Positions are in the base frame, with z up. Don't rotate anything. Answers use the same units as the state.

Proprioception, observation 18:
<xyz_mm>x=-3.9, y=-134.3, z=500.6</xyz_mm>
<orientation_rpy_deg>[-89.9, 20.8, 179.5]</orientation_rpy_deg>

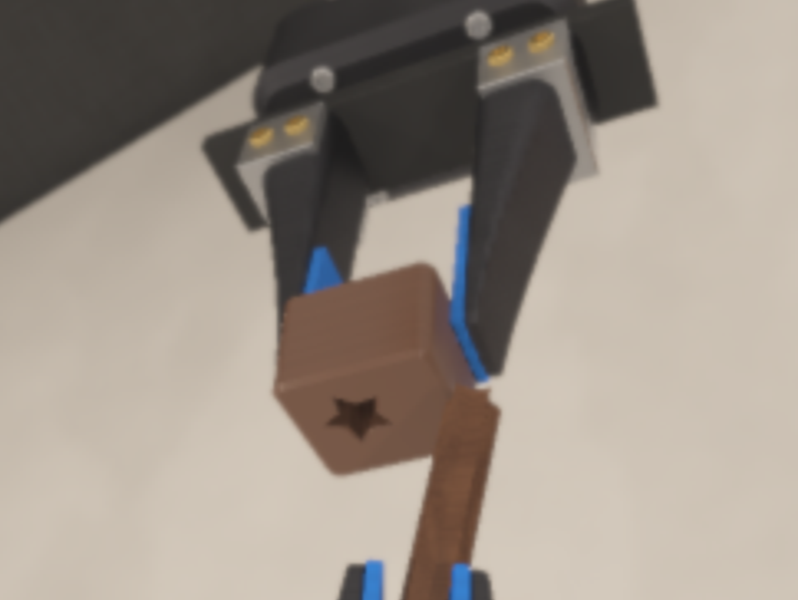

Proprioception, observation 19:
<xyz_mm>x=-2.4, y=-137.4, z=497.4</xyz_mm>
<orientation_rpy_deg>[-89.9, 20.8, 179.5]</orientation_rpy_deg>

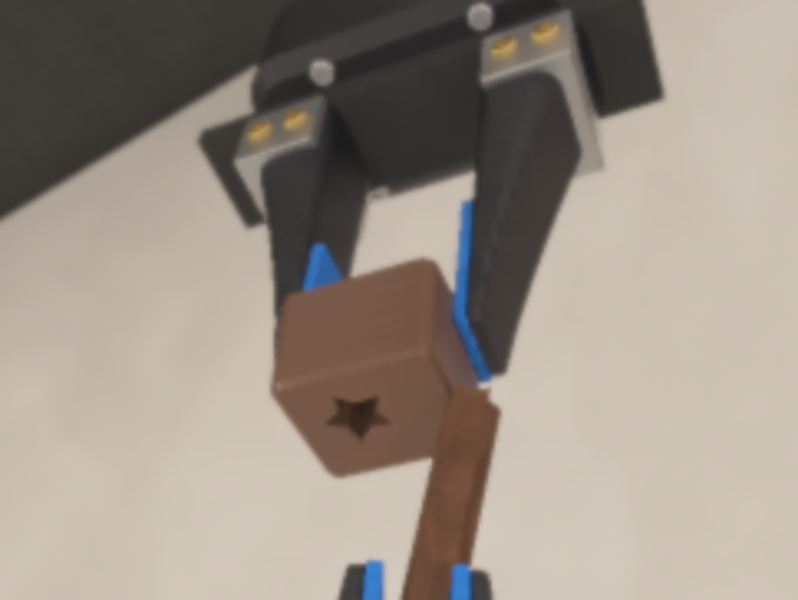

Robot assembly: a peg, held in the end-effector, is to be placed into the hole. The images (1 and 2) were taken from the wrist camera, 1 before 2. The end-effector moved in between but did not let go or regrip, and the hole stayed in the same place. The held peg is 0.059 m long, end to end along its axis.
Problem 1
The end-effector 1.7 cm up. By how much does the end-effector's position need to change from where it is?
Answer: x=0.0, y=0.0, z=17.0
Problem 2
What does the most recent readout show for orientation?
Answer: [-89.9, 20.8, 179.5]
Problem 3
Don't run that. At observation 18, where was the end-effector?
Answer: x=-3.9, y=-134.3, z=500.6
